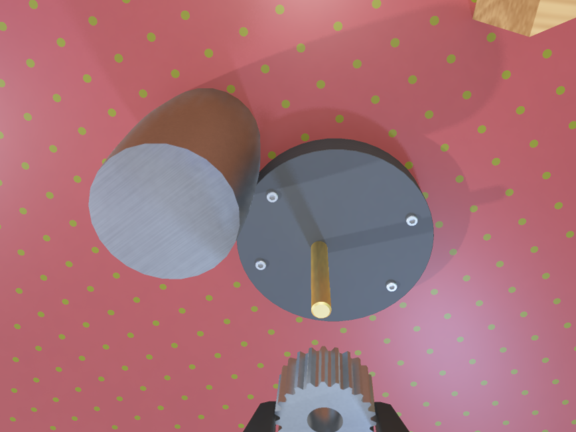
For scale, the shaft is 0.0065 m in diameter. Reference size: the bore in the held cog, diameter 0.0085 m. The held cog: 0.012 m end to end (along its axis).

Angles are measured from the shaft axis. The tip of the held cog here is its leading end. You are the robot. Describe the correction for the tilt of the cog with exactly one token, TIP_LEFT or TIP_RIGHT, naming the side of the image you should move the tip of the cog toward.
TIP_LEFT
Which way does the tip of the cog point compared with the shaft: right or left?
Right
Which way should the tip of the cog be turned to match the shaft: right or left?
Left
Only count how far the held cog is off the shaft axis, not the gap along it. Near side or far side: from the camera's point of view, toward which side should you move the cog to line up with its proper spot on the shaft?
Far side
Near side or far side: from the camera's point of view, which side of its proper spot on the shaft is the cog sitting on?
Near side
